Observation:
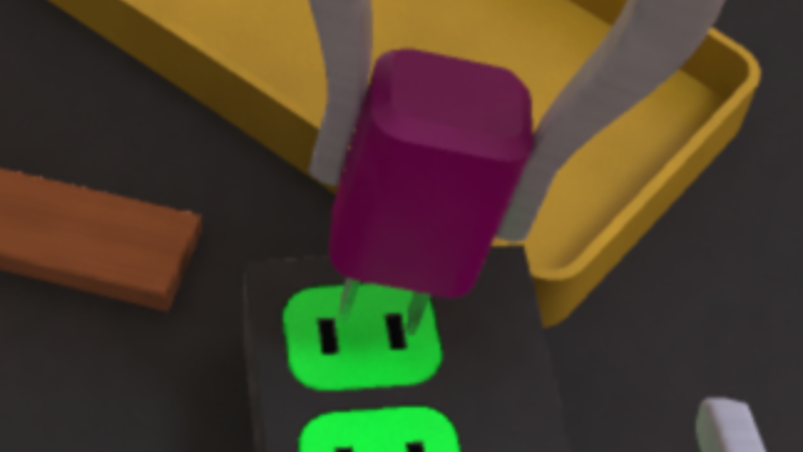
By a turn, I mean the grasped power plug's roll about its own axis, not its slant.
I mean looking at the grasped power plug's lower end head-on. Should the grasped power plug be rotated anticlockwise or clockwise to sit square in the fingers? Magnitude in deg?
Anticlockwise, 10°
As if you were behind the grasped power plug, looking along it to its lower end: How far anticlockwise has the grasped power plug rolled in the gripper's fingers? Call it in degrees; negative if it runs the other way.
10
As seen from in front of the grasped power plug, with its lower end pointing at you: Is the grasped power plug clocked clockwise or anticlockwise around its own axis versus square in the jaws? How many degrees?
Clockwise, 10°
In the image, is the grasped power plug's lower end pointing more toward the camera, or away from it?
Away
